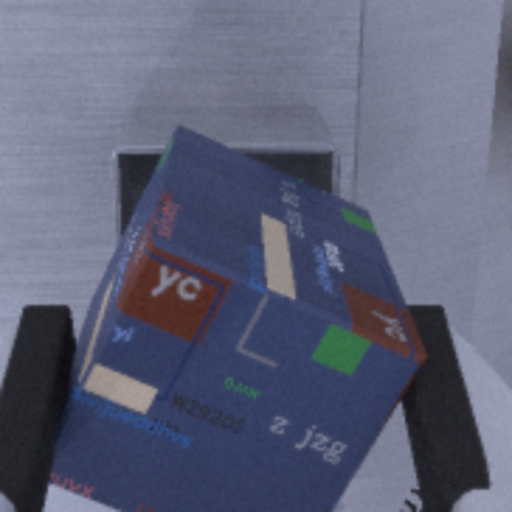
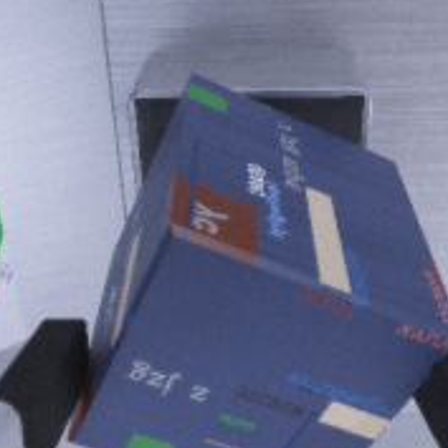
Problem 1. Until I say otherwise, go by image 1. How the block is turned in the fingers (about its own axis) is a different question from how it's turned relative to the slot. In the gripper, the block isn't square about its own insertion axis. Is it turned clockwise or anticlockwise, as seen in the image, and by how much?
clockwise, 26°
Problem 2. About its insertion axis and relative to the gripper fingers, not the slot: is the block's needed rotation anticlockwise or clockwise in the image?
anticlockwise
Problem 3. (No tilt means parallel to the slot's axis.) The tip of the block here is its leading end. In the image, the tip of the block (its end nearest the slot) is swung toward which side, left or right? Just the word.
right
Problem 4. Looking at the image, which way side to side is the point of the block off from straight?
Right
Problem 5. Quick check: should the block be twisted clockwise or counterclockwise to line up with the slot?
counterclockwise
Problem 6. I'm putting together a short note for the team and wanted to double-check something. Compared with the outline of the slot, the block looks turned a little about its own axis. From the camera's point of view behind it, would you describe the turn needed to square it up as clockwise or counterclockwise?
Counterclockwise
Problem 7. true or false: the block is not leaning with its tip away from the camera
false
